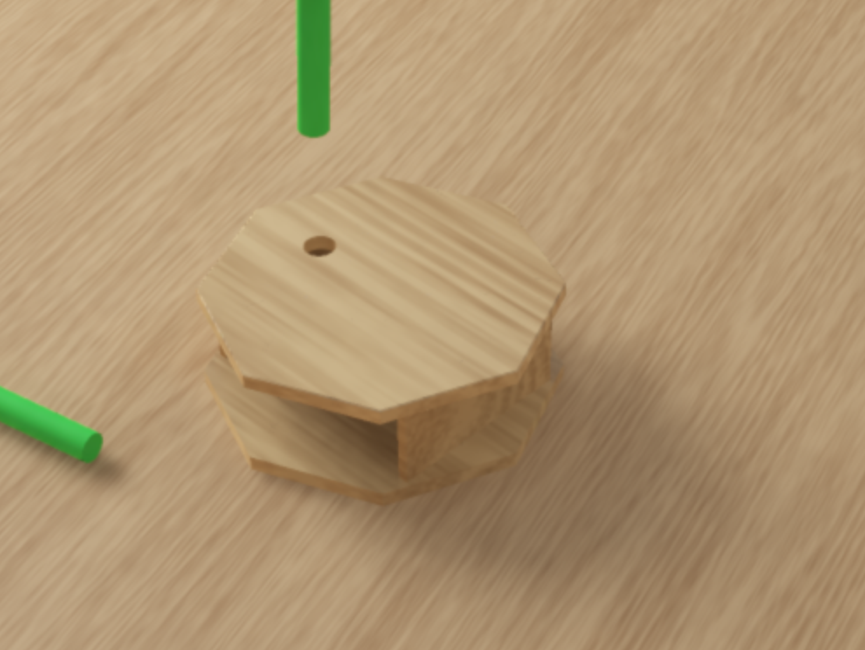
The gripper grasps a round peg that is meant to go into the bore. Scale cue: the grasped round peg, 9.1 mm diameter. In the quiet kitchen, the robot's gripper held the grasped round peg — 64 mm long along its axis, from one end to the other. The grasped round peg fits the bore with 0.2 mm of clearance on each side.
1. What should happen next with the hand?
Tilt the round peg's rear end 2° left, pivoting on its tip. Shift the round peg 1.3 mm towards the camera. Then slide it straight in.
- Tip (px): [313, 128]
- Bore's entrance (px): [319, 246]
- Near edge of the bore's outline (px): [320, 256]
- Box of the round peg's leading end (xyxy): [297, 118, 330, 137]
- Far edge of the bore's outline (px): [319, 235]
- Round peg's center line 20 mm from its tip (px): [313, 67]
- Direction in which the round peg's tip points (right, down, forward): [-0.01, 0.76, 0.65]
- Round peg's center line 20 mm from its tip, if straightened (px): [310, 66]
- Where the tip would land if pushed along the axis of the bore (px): [320, 243]
